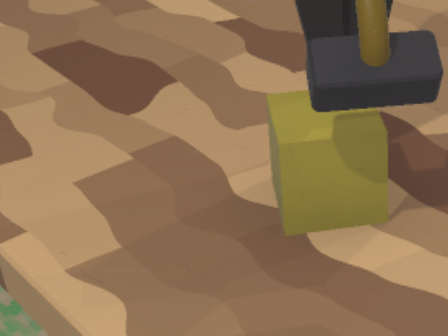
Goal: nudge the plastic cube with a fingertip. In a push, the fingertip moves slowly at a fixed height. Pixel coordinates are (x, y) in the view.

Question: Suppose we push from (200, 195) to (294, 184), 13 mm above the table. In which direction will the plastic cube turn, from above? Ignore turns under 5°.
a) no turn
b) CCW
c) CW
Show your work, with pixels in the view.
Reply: In the view, it goes mostly right.
The center of mass is at (326, 157). Projected to the push's height, it's at (327, 180).
The push's line passes through the center of mass.
Pushing right, through the center of mass, slides it with almost no turn.
Answer: a
